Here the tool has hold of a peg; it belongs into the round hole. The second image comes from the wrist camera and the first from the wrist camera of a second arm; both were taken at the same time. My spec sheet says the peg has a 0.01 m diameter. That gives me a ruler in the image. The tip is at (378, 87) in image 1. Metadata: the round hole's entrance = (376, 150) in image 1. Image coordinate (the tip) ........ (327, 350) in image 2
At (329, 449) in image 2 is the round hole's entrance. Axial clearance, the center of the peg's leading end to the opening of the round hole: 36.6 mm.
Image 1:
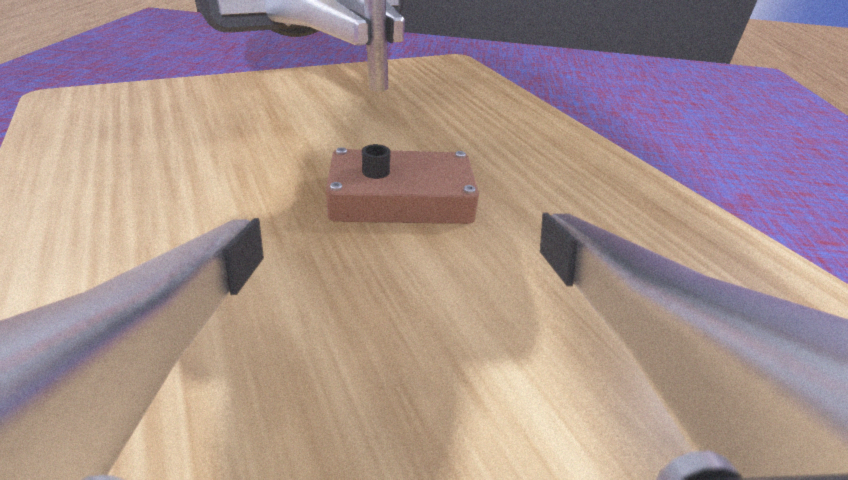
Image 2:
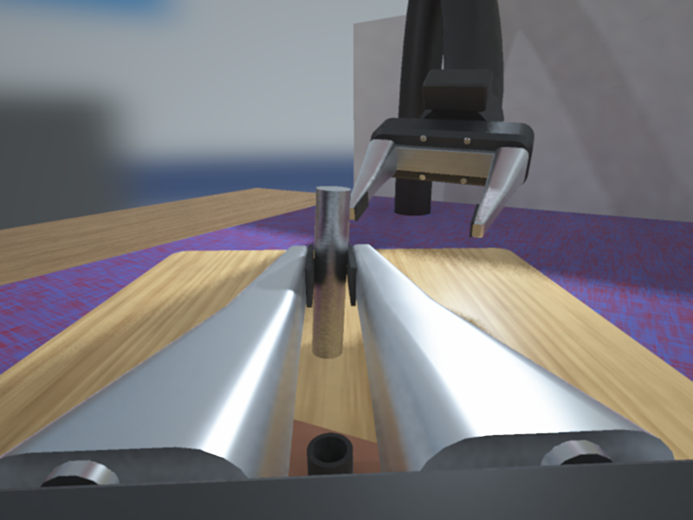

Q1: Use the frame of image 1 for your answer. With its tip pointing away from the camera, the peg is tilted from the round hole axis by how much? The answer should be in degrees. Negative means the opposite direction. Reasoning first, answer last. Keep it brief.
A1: Tip at (378, 87)
30 mm back along its center line: (375, 25)
If it were straight, that would be at (379, 25)
The difference has a component of 0.4 px nearer to the camera
At about 0.56 px/mm, that's 0.4 / 0.56 = 0.7 mm
Its top leans asin(0.7 / 30) = 1° that way, so its tip points further from the camera
Answer: 1
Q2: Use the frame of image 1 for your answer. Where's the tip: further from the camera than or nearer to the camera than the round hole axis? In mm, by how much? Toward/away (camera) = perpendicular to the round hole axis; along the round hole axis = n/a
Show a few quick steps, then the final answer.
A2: Image 1: tip at (378, 87), round hole at (376, 150)
Image 2: tip at (327, 350), round hole at (329, 449)
Let g be the gap along the axis, d the offset away from image 1's camera, and s the offset to the right in image 1
s ≈ 1.1 mm
In image 1 it looks 31.5 mm out along the axis: 0.89 g + 0.46 d = 31.5
In image 2 it looks 28.6 mm out along the axis: 0.74 g - 0.61 d + 0.29 s = 28.6
Solving: g = 36.5 mm, d = -2.1 mm
Answer: 2.1 mm nearer
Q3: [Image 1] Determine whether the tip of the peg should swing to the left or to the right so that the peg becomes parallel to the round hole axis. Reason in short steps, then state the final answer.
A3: Tip at (378, 87)
30 mm back along its center line: (375, 25)
If it were straight, that would be at (379, 25)
The difference has a component of 3.5 px to the left
At about 2.14 px/mm, that's 3.5 / 2.14 = 1.6 mm
Its top leans asin(1.6 / 30) = 3° that way, so its tip points to the right
Answer: left
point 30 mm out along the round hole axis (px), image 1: (376, 98)
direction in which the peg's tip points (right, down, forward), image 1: [-0.01, 0.79, 0.62]
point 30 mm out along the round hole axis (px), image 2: (327, 372)
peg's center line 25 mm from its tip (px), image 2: (330, 277)
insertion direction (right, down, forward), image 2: [0.01, 0.96, 0.30]
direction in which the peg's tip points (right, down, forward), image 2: [-0.05, 0.95, 0.29]
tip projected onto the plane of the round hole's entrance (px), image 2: (329, 443)
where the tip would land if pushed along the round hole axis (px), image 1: (378, 152)
